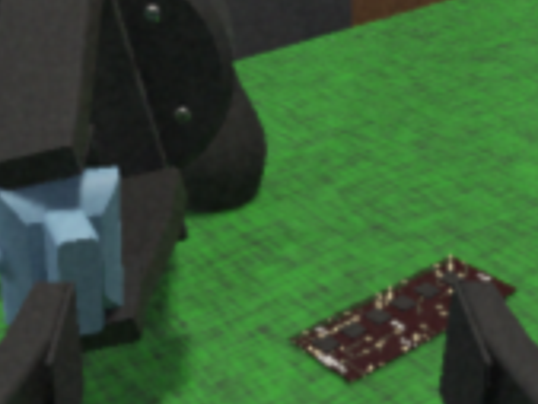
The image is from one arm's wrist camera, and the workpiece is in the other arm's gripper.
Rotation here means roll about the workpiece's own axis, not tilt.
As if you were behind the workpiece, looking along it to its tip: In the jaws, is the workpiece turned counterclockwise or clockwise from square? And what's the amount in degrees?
16° counterclockwise
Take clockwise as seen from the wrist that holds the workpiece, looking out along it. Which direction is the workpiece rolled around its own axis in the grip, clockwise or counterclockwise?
Counterclockwise
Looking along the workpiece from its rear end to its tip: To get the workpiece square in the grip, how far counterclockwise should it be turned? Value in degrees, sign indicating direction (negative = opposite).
-16
